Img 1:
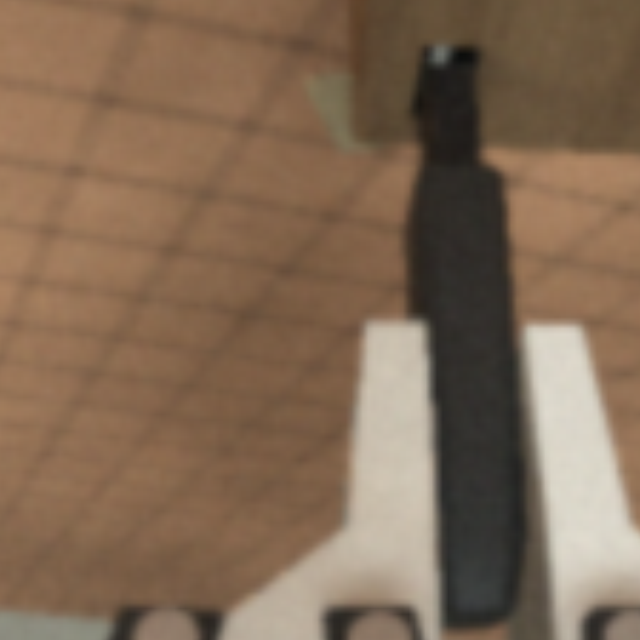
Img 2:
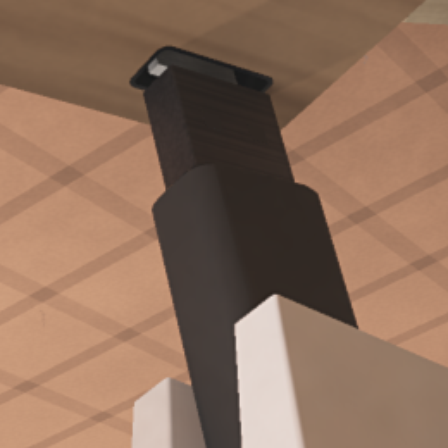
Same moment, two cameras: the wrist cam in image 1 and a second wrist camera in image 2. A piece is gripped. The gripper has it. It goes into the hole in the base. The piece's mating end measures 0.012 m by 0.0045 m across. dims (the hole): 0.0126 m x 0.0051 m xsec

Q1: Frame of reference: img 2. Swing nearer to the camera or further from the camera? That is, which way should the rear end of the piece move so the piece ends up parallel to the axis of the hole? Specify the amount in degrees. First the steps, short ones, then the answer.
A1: Leading end at x=206, y=92
20 mm back along its center line: x=254, y=275
If it were straight, that would be at x=255, y=275
The difference has a component of 0.8 px nearer to the camera
At about 5.55 px/mm, that's 0.8 / 5.55 = 0.1 mm
Its rear end leans asin(0.1 / 20) = 0° that way
So: 0 degrees
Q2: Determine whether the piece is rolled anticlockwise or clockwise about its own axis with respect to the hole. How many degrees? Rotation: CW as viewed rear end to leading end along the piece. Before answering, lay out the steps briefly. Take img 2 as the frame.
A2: Across its leading end, its midline runs from x=192, y=107 to x=221, y=77
Matched to the hole, that would run from x=192, y=107 to x=221, y=77
So it's rolled about 0°
So: 0 degrees
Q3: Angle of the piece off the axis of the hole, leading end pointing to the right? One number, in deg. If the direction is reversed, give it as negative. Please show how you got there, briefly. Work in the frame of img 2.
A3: Leading end at x=206, y=92
20 mm back along its center line: x=254, y=275
If it were straight, that would be at x=255, y=275
The difference has a component of 0.0 px to the right
At about 11.77 px/mm, that's 0.0 / 11.77 = 0.0 mm
Its rear end leans asin(0.0 / 20) = 0° that way
So: 0
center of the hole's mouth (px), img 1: x=444, y=84
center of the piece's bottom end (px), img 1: x=445, y=95
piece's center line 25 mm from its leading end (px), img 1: x=458, y=321
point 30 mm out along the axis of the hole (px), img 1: x=458, y=359
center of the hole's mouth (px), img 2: x=202, y=81
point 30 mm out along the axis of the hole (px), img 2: x=276, y=365
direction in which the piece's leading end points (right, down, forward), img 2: [-0.15, -0.87, 0.47]
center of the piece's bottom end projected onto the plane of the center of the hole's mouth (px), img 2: x=203, y=82
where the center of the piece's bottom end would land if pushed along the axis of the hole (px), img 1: x=444, y=85
